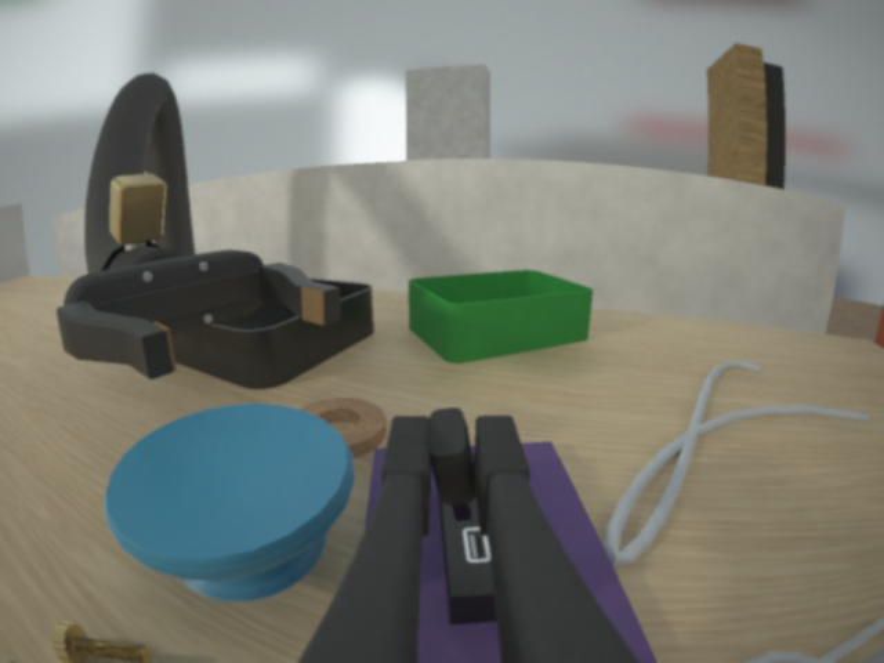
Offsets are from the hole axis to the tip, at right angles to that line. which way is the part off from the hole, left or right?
left
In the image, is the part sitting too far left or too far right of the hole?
Left
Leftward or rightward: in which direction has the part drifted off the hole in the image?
Leftward
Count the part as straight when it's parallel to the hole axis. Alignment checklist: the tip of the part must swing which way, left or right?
left
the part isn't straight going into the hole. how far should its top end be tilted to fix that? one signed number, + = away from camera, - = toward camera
+16°
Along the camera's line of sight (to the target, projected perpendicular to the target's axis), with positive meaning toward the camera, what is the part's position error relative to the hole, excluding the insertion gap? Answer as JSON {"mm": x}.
{"mm": 2}
